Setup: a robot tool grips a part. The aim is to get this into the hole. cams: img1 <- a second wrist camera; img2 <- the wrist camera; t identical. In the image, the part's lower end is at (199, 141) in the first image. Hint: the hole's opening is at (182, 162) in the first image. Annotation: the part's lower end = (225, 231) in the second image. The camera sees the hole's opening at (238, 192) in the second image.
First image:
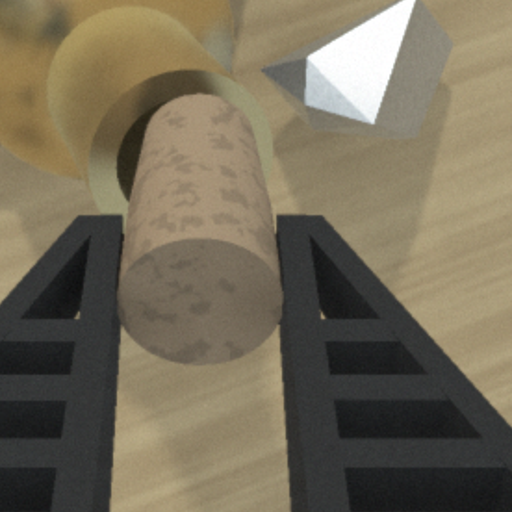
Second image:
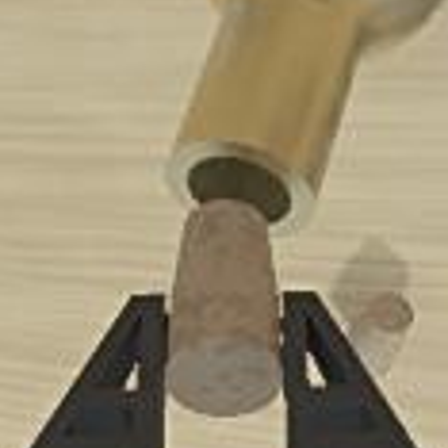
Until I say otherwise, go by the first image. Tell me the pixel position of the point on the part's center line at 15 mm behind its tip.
(199, 226)

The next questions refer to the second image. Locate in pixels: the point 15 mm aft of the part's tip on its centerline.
(224, 311)

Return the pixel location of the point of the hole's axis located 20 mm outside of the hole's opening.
(197, 315)

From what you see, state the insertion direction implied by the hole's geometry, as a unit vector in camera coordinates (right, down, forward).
[0.27, -0.84, 0.47]

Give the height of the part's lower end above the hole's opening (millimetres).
4.1

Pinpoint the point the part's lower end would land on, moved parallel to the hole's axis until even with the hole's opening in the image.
(233, 208)

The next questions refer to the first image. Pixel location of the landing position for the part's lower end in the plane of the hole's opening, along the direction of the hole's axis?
(189, 128)

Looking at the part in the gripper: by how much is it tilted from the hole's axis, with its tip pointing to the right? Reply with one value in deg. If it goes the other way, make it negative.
15.2

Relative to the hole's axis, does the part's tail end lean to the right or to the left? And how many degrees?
15.2° left

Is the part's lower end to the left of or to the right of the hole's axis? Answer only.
right

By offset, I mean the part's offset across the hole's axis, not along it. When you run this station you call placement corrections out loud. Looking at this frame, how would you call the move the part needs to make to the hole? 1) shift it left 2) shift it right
1

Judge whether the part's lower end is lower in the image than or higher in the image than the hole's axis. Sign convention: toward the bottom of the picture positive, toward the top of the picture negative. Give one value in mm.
-3.8

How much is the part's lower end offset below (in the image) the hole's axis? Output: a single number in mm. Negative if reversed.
-3.8

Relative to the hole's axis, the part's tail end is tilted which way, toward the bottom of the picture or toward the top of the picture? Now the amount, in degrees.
12.3° down

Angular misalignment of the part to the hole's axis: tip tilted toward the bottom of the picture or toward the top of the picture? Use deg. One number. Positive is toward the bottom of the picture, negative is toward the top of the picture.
-12.3
